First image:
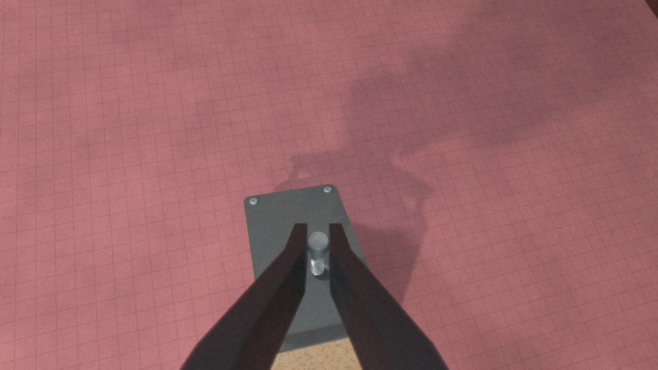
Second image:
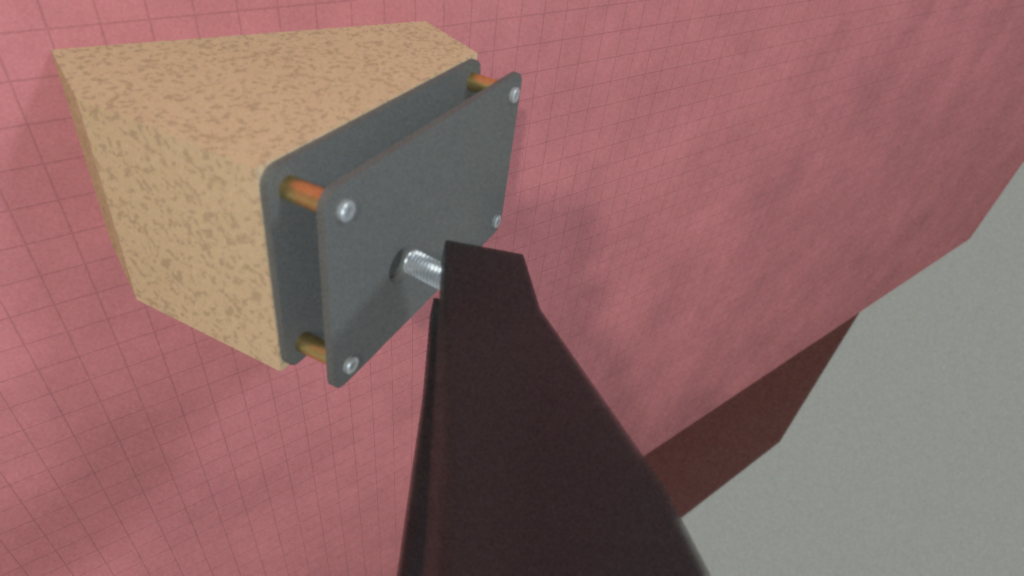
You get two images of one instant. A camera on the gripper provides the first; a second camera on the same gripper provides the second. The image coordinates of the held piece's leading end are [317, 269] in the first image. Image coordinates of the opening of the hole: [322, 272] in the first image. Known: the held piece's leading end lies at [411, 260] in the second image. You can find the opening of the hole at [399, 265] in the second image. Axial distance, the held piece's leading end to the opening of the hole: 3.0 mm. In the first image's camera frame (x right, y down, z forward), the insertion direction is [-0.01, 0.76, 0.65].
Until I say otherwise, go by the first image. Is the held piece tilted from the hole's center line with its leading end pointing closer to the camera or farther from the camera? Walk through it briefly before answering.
Leading end at [317, 269]
20 mm back along its center line: [318, 244]
If it were straight, that would be at [317, 240]
The difference has a component of 4.5 px closer to the camera
At about 1.81 px/mm, that's 4.5 / 1.81 = 2.5 mm
Its back end leans asin(2.5 / 20) = 7° that way, so its leading end points farther from the camera
Answer: Farther
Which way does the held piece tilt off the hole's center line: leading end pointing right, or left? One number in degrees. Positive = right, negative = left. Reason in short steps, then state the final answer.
Leading end at [317, 269]
20 mm back along its center line: [318, 244]
If it were straight, that would be at [317, 240]
The difference has a component of 0.9 px right
At about 2.39 px/mm, that's 0.9 / 2.39 = 0.4 mm
Its back end leans asin(0.4 / 20) = 1° that way, so its leading end points left
Answer: -1
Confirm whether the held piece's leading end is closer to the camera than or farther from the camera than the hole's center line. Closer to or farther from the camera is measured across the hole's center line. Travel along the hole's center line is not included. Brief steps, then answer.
The first image: leading end at [317, 269], hole at [322, 272]
The second image: leading end at [411, 260], hole at [399, 265]
Let g be the gap along the axis, d the offset away from the first image's camera, and s the offset to the right in the first image
s ≈ -2.5 mm
In the first image it looks 1.3 mm out along the axis: 0.6 g + 0.8 d + 0.01 s = 1.3
In the second image it looks 2.0 mm out along the axis: 0.91 g + 0.37 d + 0.2 s = 2.0
Solving: g = 3.0 mm, d = -0.6 mm
Answer: Closer
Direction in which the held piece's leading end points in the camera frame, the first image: [-0.04, 0.67, 0.74]
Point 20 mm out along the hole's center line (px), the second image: [473, 296]
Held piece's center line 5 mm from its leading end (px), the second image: [427, 269]
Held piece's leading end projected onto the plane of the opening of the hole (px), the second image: [400, 256]
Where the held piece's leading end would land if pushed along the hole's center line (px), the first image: [317, 273]
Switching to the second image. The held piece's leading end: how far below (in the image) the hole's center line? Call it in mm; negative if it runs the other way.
-1.9
